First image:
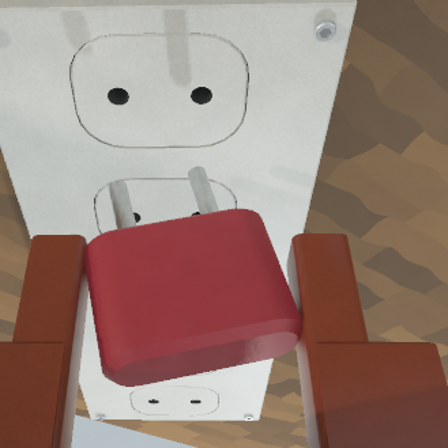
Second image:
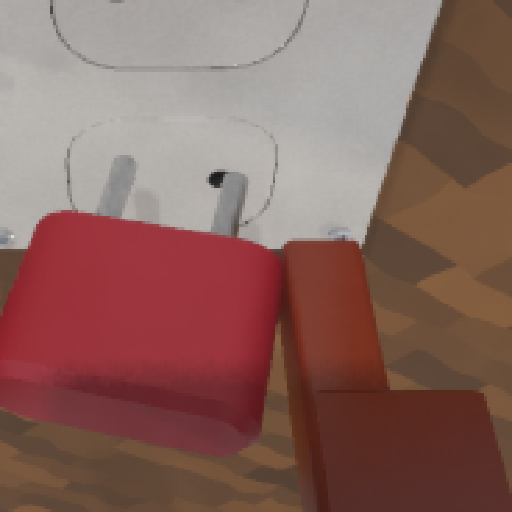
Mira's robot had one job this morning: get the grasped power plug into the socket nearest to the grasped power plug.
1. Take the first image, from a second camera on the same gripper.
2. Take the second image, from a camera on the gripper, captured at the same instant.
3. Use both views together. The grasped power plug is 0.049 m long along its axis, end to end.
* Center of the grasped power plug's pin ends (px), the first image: (156, 178)
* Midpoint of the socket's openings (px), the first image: (159, 96)
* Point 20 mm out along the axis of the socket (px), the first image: (157, 157)
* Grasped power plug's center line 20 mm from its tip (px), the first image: (175, 243)
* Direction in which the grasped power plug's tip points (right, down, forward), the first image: [-0.21, -0.79, 0.57]
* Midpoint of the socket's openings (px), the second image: (170, 179)
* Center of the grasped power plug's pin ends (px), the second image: (180, 170)
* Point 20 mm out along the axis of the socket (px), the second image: (173, 261)
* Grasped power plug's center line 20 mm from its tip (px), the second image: (156, 259)
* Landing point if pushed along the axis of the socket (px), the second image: (178, 122)
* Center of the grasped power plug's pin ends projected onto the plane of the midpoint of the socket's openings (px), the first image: (158, 144)
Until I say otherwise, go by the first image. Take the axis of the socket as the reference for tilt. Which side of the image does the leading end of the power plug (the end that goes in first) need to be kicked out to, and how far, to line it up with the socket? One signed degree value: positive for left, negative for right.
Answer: -13°
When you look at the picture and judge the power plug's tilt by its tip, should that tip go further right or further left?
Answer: The tip should go further right.
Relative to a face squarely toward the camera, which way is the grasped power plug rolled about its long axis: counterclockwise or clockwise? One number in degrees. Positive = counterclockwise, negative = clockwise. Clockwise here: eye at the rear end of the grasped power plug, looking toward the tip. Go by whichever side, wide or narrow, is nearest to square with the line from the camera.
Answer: -8
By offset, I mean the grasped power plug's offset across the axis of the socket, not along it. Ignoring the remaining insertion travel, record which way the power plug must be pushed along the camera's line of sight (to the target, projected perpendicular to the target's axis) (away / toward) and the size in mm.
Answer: Toward, 14.7 mm
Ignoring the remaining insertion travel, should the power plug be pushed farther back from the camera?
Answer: No.
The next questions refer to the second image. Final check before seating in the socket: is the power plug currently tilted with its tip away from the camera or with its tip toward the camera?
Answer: It is tilted with its tip 2° away from the camera.
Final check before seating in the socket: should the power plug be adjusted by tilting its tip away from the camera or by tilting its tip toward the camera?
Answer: It should be adjusted by tilting its tip 2° toward the camera.
